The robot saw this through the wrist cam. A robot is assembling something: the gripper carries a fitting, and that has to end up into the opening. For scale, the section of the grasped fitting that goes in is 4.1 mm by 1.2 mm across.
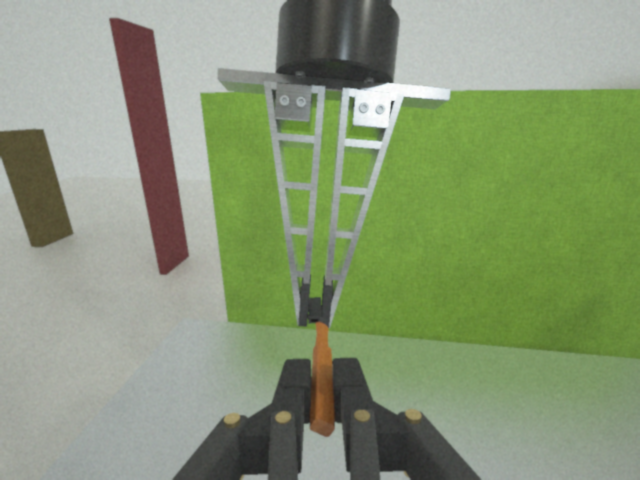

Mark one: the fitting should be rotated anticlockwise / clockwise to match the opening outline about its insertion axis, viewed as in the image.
anticlockwise

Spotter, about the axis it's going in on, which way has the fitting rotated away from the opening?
Clockwise

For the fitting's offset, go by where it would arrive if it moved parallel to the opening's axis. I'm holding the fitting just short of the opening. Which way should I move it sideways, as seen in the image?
Left.

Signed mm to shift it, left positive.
3.9 mm

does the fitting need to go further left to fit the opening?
yes

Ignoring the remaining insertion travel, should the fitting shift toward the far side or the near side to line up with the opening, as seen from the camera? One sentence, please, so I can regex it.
It should shift toward the far side.

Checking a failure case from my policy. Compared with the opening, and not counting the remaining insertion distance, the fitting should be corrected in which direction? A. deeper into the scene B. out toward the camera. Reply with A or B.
A

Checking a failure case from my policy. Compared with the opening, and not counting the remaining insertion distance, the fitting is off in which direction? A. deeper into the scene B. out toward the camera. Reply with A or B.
B

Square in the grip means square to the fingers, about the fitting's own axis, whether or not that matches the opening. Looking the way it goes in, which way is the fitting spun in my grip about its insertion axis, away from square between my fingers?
Clockwise

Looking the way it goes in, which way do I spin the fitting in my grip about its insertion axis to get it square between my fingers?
Counterclockwise

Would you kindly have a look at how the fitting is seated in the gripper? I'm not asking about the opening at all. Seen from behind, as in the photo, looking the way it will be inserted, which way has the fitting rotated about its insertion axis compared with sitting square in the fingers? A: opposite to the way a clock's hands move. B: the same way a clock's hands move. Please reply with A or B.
B
